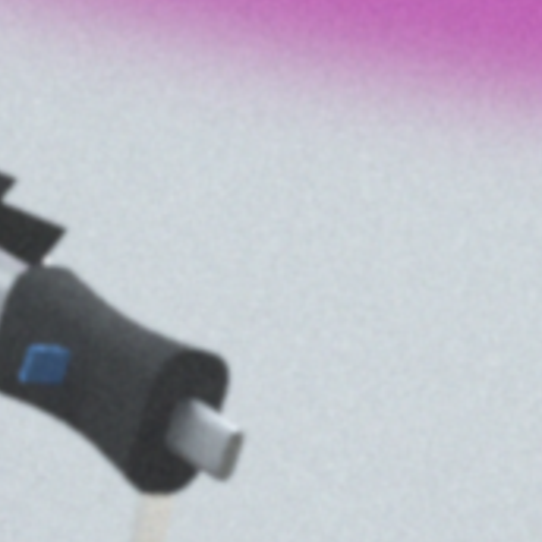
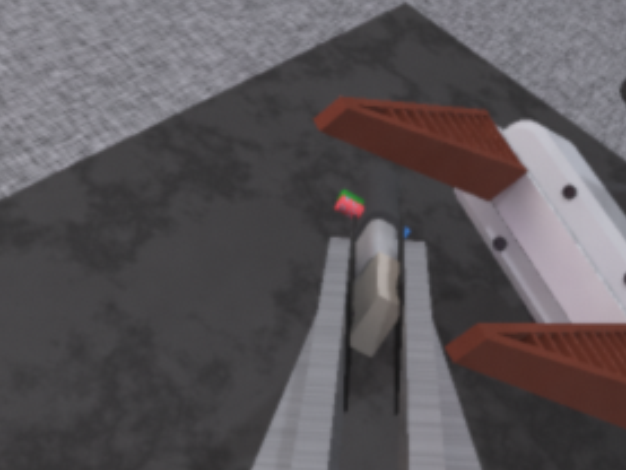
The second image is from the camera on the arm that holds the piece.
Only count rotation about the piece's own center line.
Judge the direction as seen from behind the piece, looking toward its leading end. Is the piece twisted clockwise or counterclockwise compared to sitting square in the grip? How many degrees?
Clockwise, 29°
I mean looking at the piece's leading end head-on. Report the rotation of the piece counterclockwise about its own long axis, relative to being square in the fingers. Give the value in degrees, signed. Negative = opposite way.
29
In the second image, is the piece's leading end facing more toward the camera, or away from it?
Away
